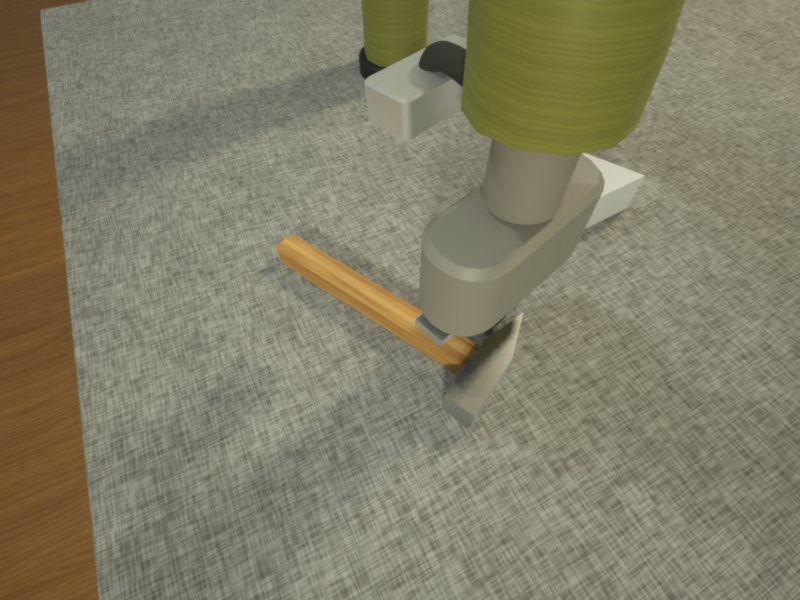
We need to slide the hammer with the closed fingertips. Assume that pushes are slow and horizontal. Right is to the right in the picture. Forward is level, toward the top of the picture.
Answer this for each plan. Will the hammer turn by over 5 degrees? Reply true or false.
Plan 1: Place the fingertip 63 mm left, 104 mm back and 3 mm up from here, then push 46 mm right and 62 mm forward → false
